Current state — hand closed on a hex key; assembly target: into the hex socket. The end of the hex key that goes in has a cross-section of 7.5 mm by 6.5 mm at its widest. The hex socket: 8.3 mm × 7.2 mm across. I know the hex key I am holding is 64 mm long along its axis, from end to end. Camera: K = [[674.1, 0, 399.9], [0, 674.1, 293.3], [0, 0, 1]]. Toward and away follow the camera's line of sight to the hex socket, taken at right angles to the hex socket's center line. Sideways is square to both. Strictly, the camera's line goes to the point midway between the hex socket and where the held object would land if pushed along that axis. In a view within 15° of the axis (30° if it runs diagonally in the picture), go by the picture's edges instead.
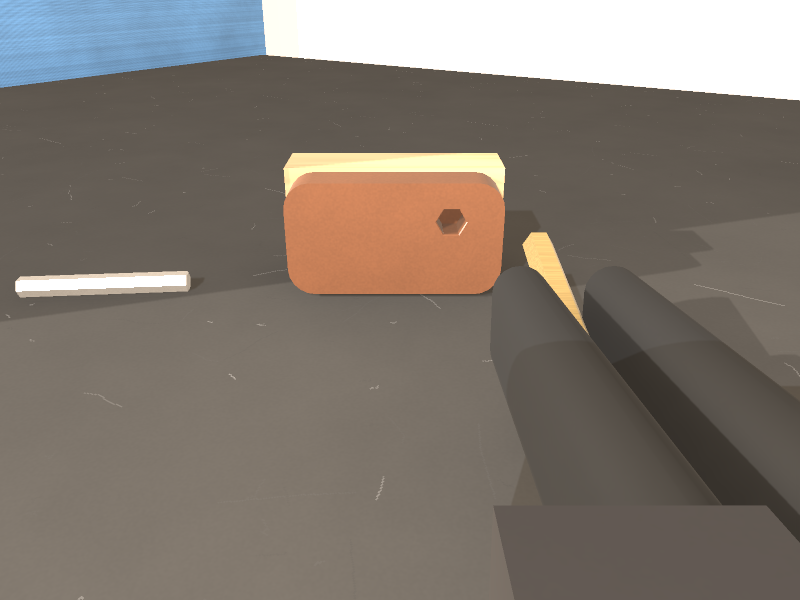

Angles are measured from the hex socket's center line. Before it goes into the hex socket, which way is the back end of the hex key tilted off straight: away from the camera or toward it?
The back end is tilted 2° away from the camera.

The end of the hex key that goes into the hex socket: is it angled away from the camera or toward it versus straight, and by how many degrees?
Toward the camera, 2°

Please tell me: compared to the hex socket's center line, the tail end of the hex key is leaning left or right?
left

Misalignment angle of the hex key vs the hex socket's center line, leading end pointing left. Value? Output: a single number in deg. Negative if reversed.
-3

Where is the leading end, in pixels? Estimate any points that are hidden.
(537, 244)

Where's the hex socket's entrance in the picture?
(451, 222)

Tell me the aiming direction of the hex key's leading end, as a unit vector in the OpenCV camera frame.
[0.04, -0.47, 0.88]

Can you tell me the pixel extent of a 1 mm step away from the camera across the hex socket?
3.5

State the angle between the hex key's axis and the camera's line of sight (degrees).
25°

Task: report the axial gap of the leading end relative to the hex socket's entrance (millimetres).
18.2 mm

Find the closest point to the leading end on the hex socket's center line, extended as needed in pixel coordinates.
(456, 246)

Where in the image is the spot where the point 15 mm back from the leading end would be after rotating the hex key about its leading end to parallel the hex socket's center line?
(549, 267)
